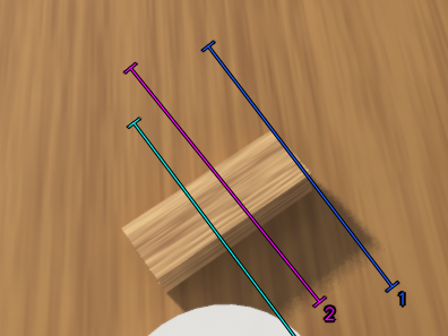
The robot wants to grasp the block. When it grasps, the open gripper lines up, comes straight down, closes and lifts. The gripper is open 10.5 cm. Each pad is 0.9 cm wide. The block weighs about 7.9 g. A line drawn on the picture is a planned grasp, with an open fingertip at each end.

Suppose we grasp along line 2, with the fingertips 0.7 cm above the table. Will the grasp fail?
No
